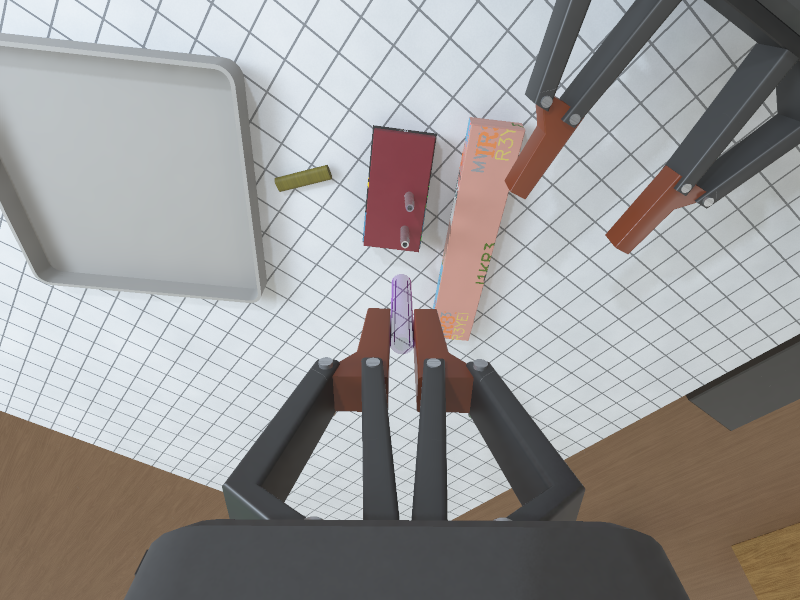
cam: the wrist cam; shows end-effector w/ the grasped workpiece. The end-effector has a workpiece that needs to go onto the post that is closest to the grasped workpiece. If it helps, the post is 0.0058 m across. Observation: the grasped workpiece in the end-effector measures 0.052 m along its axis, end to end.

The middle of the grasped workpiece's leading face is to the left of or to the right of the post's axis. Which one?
Left
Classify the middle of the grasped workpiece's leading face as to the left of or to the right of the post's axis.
Left
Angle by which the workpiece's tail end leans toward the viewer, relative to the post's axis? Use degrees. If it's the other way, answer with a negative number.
-3
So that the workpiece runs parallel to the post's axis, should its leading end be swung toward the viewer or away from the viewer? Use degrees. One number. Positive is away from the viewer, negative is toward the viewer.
3
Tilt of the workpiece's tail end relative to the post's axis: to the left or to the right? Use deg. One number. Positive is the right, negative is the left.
0
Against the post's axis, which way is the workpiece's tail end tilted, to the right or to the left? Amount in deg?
0°
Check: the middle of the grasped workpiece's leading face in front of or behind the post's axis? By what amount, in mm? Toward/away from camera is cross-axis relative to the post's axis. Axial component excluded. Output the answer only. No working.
In front, 0.6 mm
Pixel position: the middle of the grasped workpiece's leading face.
(401, 282)
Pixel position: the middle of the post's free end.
(405, 244)
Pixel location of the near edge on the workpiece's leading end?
(401, 273)
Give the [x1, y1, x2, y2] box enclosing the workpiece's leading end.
[391, 273, 411, 291]
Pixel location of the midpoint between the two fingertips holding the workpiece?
(401, 324)
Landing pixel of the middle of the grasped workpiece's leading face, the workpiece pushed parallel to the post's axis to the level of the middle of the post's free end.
(401, 243)
